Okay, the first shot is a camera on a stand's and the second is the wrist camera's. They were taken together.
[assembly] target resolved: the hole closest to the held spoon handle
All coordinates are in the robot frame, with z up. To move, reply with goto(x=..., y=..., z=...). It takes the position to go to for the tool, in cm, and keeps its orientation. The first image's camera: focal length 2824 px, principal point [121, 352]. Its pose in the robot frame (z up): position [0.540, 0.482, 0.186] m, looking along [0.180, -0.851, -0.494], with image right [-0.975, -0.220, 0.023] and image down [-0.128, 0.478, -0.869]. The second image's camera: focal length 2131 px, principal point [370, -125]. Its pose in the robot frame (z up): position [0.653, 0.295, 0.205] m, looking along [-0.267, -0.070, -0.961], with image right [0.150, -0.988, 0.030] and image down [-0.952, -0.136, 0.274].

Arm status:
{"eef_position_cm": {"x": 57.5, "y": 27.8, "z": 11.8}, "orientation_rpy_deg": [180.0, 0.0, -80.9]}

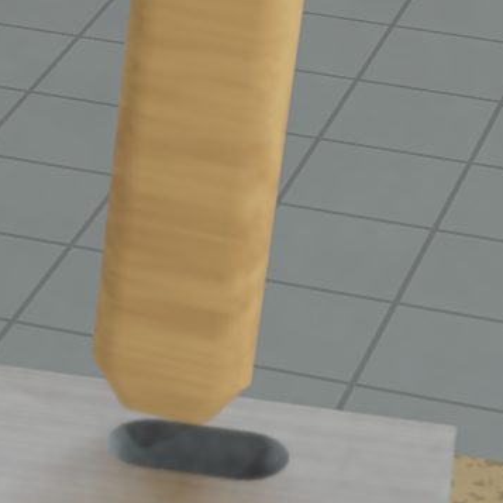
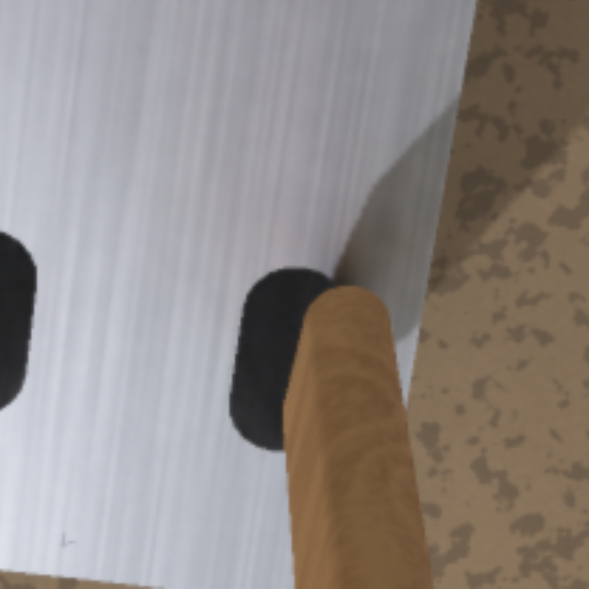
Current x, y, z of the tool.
{"x": 57.5, "y": 27.8, "z": 11.8}
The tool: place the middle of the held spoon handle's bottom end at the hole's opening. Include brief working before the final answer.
Now at {"x": 57.5, "y": 27.8, "z": 11.8}
Move by {"x": -0.3, "y": 0.3, "z": -0.2}
x: 57.5 - 0.3 = 57.2
y: 27.8 + 0.3 = 28.1
z: 11.8 - 0.2 = 11.6
=> goto(x=57.2, y=28.1, z=11.6)
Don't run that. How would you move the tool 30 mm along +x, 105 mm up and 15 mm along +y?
goto(x=60.5, y=29.3, z=22.3)
